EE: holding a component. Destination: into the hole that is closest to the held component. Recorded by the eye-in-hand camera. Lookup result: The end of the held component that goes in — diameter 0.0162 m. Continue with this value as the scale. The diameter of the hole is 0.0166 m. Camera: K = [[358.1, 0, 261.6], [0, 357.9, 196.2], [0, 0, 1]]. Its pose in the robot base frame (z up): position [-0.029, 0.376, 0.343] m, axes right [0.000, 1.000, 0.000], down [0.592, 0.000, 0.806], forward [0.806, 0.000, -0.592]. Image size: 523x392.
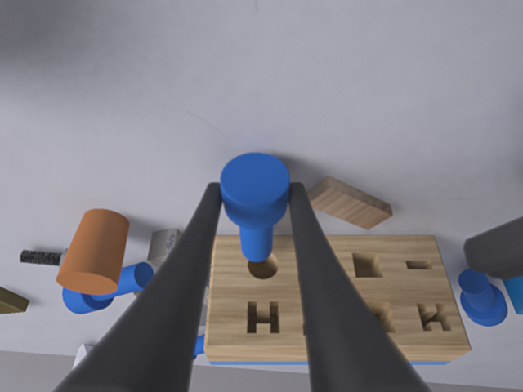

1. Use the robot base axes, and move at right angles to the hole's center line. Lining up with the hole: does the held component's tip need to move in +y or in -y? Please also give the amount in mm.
+y, 3.3 mm
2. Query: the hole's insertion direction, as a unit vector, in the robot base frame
[1.00, 0.00, 0.00]
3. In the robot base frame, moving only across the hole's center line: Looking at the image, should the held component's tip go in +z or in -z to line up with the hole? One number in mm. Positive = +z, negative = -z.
5.2
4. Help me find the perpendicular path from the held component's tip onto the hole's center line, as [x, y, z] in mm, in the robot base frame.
[0.0, 3.3, 5.2]
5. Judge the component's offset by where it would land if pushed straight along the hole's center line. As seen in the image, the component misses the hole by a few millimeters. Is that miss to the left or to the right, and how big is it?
To the left, 3.2 mm
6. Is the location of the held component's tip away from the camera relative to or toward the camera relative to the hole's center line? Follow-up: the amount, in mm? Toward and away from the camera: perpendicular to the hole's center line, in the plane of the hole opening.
away, 5.2 mm
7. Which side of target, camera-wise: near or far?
Far.
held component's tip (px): (256, 247)
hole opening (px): (263, 264)
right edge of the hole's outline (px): (278, 264)
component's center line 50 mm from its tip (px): (255, 188)
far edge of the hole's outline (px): (262, 250)
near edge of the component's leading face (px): (256, 261)
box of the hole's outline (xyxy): [247, 251, 278, 279]
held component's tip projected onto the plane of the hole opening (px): (257, 256)
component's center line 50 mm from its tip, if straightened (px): (255, 188)
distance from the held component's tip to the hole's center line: 6.1 mm
